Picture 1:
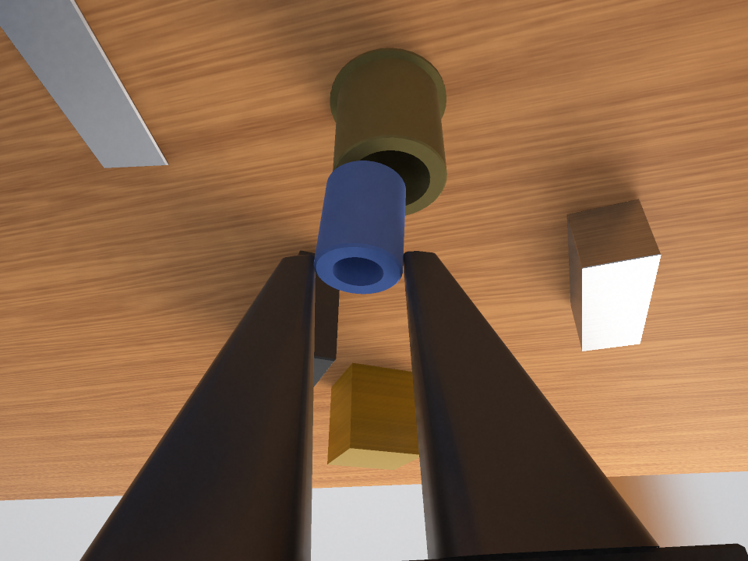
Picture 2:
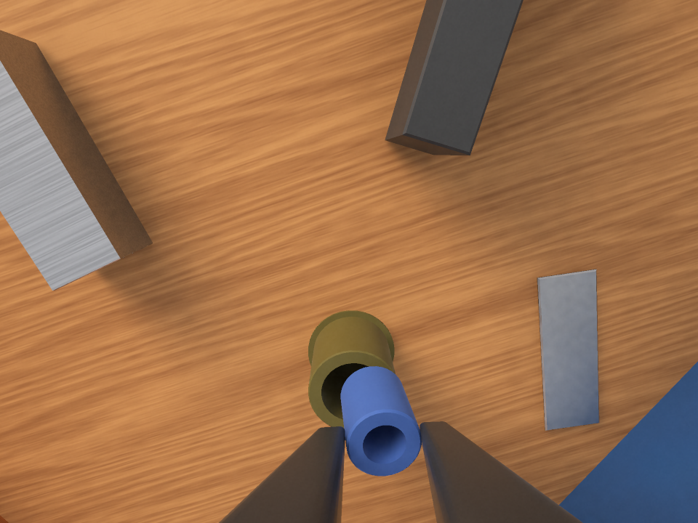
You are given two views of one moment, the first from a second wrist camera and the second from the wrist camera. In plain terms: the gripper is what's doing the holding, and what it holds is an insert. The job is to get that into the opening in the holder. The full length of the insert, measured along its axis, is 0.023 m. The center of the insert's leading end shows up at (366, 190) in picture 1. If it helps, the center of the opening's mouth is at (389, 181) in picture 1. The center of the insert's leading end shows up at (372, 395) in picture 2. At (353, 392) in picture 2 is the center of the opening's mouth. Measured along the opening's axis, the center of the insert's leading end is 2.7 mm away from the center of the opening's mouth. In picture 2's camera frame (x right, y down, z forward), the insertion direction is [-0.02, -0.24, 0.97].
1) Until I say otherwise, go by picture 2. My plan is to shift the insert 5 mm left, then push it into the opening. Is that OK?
No. Tilt the insert's back end 4 degrees left, pivoting on its leading end. Then make that move, and push it straight in.
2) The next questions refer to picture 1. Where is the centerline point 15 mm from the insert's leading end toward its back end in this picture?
(360, 242)
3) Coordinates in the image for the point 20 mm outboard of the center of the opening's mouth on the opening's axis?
(390, 250)
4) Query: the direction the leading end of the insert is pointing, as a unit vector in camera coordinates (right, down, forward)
[0.07, -0.84, 0.54]
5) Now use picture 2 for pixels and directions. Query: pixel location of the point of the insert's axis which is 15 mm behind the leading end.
(379, 425)
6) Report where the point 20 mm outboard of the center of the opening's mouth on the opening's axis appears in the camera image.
(355, 434)
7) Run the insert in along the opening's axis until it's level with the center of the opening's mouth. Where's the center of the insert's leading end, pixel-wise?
(371, 390)
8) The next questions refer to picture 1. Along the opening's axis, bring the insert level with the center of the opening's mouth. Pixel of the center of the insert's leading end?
(366, 181)
